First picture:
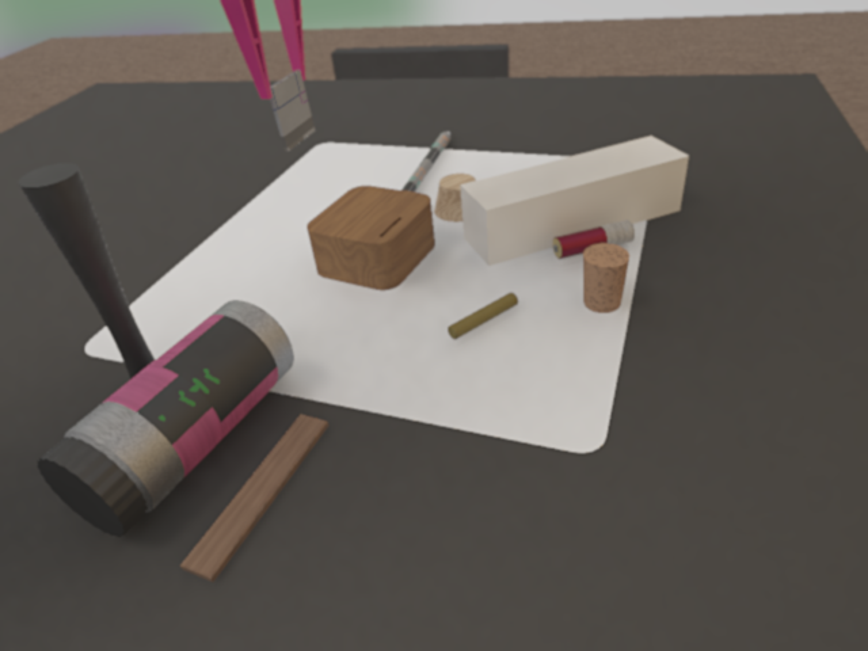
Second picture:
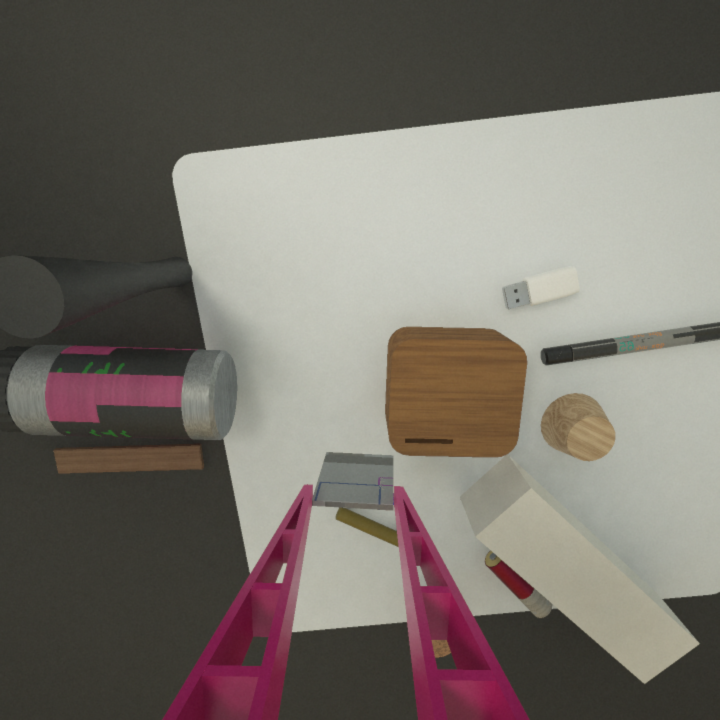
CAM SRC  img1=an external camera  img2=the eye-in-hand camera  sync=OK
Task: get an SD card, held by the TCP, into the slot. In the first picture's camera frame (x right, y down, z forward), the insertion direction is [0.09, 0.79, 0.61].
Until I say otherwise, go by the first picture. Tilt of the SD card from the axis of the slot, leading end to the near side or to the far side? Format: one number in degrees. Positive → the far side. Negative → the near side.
3
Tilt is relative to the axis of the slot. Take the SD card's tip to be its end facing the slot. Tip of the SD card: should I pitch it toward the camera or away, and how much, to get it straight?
Toward, 3°
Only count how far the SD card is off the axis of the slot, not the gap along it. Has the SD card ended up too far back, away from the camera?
No
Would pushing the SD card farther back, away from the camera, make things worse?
No
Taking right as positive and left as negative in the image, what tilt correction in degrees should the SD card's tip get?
-2°
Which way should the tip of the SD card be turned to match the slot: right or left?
Left
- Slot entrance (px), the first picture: (390, 226)
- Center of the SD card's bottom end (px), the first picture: (300, 140)
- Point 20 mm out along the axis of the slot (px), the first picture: (386, 196)
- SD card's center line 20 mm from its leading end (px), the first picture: (290, 103)
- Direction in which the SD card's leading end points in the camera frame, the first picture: [0.11, 0.75, 0.66]
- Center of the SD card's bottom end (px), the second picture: (359, 456)
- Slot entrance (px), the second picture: (428, 441)
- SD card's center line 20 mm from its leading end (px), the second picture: (355, 484)
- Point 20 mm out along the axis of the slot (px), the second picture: (435, 459)
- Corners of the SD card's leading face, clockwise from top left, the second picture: (326, 451), (393, 455), (393, 460), (326, 456)
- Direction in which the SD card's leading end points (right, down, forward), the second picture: [0.06, -0.25, 0.97]
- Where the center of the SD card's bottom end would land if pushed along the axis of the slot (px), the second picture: (359, 396)
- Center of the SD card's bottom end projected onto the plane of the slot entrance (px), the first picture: (324, 250)
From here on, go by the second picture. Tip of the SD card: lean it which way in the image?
Left
